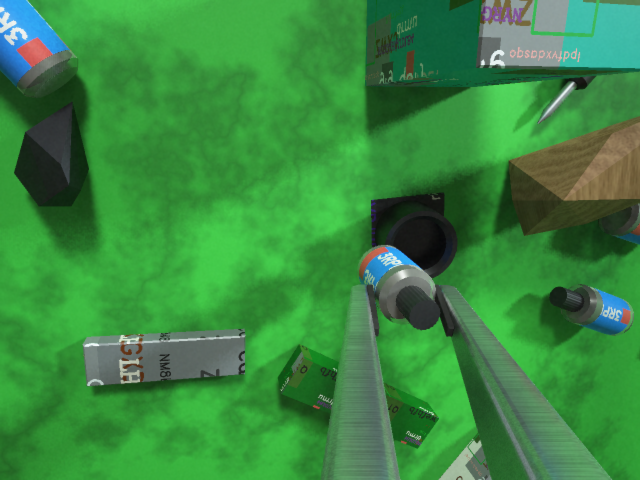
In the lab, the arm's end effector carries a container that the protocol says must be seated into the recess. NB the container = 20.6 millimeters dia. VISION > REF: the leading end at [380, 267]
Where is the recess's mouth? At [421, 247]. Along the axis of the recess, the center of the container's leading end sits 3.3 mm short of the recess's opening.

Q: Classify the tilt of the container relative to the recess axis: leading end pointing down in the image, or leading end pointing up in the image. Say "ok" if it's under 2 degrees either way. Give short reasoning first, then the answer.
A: Leading end at [380, 267]
30 mm back along its center line: [408, 297]
If it were straight, that would be at [398, 299]
The difference has a component of 1.0 px up in the image
At about 2.7 px/mm, that's 1.0 / 2.7 = 0.4 mm
Its back end leans asin(0.4 / 30) = 1° that way, so its leading end points down in the image
So: ok
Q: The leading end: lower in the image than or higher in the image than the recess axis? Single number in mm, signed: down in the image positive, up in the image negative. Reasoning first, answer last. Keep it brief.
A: Leading end at [380, 267], recess at [421, 247]
Gap along the axis ≈ 3.3 mm
Pushed straight in, it lands at [378, 264]
Its miss has a component of 16.8 px down in the image
Scale that way ≈ 2.29 px/mm
Offset = 16.8 / 2.29 = 7.3 mm
So: +7.3
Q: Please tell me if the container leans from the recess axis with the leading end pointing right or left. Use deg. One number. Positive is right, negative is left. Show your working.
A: Leading end at [380, 267]
30 mm back along its center line: [408, 297]
If it were straight, that would be at [398, 299]
The difference has a component of 9.6 px right
At about 2.89 px/mm, that's 9.6 / 2.89 = 3.3 mm
Its back end leans asin(3.3 / 30) = 6° that way, so its leading end points left
So: -6
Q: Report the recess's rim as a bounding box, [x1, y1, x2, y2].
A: [394, 220, 447, 272]
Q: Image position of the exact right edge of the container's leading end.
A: [399, 266]
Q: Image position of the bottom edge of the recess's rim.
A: [419, 272]
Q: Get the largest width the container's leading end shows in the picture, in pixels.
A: 41 px
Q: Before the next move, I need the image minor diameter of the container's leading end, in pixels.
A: 36 px
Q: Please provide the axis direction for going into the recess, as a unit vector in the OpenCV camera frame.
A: [-0.08, -0.30, 0.95]
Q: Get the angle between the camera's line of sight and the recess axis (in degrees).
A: 25 degrees
